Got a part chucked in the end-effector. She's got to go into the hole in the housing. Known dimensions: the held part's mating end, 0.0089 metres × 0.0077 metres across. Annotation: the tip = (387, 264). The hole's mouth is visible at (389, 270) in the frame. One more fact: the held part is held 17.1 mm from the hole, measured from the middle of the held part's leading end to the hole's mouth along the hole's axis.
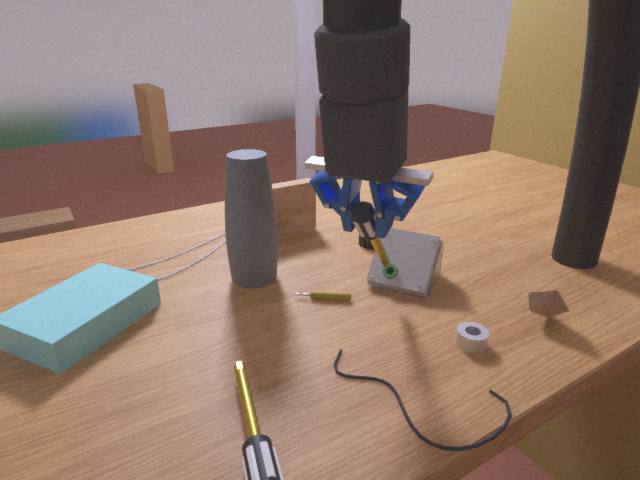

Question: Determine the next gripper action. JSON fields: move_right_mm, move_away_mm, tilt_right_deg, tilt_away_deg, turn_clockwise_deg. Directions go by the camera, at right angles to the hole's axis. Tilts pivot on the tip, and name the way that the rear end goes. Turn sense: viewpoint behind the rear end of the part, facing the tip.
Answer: {"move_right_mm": 0.0, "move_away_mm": -0.2, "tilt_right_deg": 0, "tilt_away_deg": 0, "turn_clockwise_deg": 0}
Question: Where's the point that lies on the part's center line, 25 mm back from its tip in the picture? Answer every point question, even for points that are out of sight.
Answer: (382, 255)
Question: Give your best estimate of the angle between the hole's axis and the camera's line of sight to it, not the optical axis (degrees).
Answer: 23
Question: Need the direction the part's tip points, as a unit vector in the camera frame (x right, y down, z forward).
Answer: [0.29, 0.41, 0.87]
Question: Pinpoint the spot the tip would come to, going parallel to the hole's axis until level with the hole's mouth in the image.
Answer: (389, 270)
